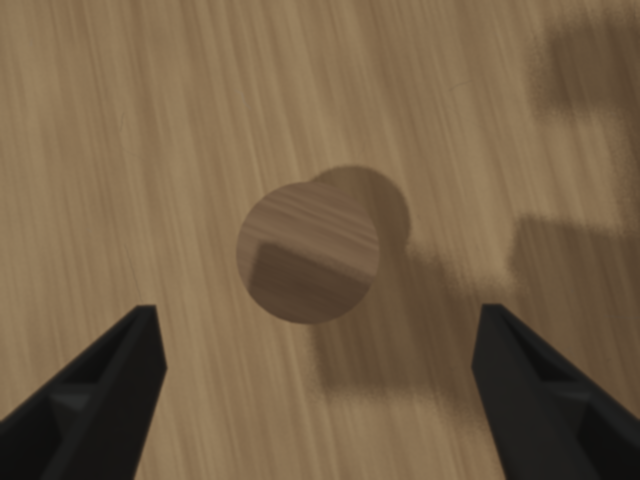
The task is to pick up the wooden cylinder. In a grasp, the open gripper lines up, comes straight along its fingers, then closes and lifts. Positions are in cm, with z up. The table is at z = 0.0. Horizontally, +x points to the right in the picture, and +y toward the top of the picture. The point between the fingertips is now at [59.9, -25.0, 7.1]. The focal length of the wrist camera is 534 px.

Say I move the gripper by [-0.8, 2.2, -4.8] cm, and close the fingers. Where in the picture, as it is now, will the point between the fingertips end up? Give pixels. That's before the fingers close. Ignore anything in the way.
[291, 252]

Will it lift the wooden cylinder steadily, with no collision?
Yes

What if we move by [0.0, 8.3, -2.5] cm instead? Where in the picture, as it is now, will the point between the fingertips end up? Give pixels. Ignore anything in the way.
[319, 18]

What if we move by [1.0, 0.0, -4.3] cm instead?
[354, 326]

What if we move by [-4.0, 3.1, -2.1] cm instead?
[159, 204]

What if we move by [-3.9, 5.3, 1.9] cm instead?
[106, 49]

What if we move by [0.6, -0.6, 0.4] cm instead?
[349, 367]

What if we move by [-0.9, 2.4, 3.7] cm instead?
[255, 183]

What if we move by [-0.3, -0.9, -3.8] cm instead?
[309, 361]
